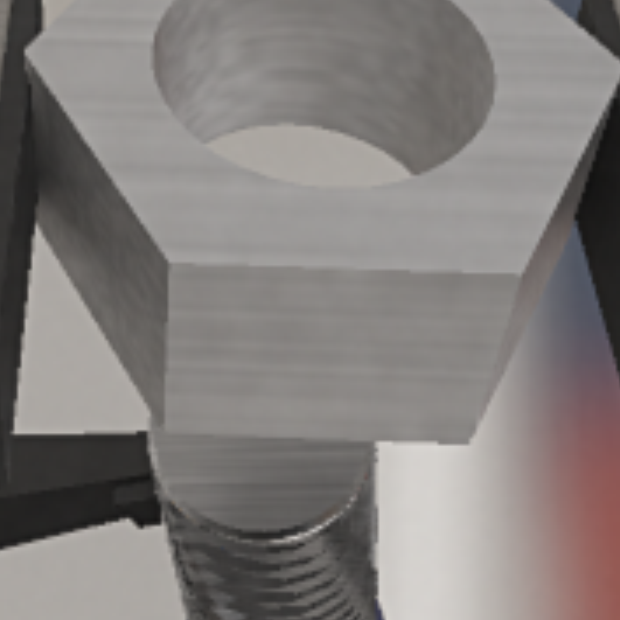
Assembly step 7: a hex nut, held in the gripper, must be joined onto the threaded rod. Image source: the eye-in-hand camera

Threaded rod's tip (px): [258, 427]
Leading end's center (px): [298, 234]
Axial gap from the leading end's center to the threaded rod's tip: 28.7 mm
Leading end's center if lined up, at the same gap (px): [233, 224]
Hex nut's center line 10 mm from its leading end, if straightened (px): [291, 141]
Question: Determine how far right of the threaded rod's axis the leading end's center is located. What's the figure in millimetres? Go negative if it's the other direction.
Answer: 4.5
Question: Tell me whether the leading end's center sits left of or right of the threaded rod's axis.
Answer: Right
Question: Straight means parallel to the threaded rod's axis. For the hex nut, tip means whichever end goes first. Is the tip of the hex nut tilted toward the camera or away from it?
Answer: toward
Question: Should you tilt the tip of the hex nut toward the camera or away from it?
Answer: away
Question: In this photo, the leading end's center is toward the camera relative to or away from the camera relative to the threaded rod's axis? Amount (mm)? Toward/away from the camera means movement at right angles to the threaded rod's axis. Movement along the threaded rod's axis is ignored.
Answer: 1.2 mm toward
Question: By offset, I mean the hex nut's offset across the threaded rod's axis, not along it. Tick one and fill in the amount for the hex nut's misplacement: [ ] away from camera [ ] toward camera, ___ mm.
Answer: Toward camera, 1.2 mm
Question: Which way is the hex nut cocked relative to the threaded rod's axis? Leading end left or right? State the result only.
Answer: Left
